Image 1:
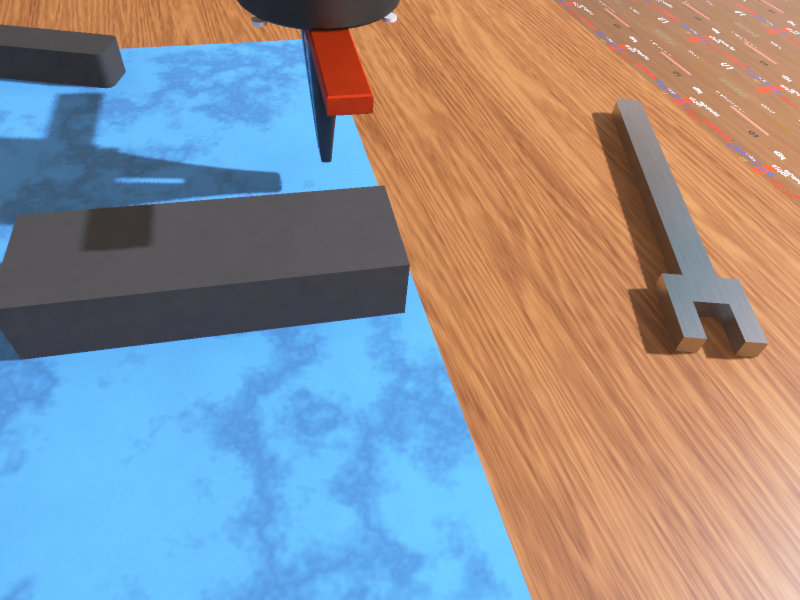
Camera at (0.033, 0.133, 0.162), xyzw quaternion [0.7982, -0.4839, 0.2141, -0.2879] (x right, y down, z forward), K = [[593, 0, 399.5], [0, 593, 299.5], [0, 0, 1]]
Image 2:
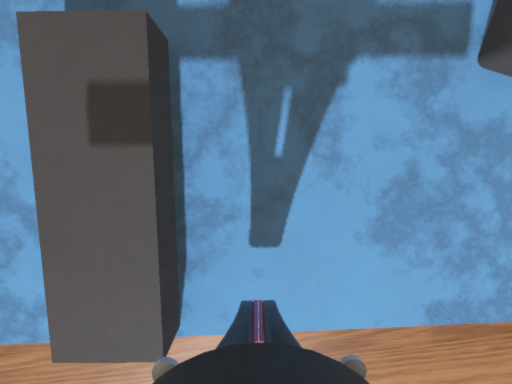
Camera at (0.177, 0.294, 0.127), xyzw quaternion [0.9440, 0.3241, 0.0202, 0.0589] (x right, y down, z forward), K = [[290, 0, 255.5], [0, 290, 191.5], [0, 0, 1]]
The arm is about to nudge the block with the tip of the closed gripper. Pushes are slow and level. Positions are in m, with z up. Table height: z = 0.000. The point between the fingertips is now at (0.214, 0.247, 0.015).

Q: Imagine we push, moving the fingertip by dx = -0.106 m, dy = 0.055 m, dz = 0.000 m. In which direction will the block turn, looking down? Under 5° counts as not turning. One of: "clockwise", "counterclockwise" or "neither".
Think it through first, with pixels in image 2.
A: The push goes from (258, 304) to (121, 20).
In image 2, it goes mostly up.
The center of mass is at (112, 195). Projected to the push's height, it's at (108, 196).
The push's line passes right of the center of mass.
Pushing up, right of the center of mass, turns it counterclockwise.
Answer: counterclockwise

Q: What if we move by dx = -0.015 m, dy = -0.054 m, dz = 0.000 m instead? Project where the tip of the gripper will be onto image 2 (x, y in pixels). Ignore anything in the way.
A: (152, 378)

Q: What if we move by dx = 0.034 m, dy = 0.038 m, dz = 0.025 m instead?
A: (418, 316)

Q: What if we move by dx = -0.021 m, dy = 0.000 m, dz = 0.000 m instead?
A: (216, 273)

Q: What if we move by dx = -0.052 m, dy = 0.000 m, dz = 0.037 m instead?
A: (107, 262)

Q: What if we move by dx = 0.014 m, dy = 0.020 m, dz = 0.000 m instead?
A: (316, 288)

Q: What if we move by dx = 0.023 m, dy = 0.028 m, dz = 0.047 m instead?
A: (406, 372)
